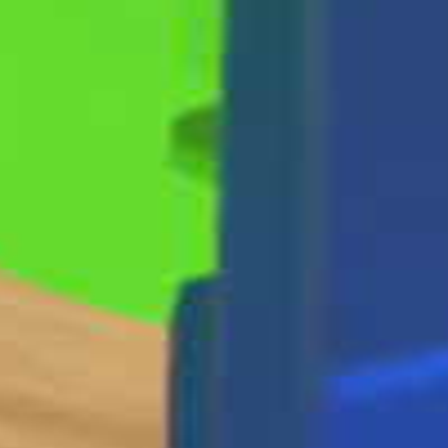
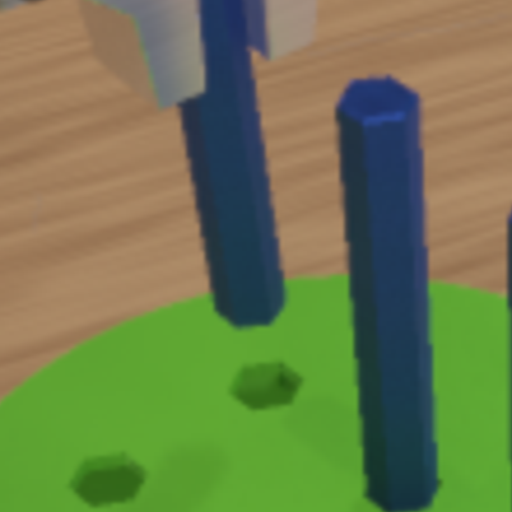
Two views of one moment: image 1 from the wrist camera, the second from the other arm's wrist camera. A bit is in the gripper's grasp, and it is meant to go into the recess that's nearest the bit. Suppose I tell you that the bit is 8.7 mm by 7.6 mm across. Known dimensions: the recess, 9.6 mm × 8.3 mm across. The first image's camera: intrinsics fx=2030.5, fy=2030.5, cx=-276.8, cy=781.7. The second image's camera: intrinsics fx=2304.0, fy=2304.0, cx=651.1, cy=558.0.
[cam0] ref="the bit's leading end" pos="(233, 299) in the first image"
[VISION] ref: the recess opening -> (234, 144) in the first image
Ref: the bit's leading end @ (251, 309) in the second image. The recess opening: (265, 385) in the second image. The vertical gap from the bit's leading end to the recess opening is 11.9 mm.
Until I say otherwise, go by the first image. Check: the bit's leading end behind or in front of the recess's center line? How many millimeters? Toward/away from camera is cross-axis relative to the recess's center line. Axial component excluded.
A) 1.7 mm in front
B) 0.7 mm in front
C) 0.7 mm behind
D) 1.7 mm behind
C
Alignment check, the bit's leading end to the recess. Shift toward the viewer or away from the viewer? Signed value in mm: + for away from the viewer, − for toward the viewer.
-0.7
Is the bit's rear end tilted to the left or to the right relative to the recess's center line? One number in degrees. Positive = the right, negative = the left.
1
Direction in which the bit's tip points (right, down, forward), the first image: [0.10, -0.93, 0.36]
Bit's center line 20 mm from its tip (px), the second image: (229, 173)
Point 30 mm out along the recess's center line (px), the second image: (242, 190)
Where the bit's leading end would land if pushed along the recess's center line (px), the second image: (260, 383)
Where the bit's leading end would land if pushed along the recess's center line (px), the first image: (237, 151)
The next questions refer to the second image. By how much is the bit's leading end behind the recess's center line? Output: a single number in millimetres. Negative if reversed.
0.4
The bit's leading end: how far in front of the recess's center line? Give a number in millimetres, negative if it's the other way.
-0.4
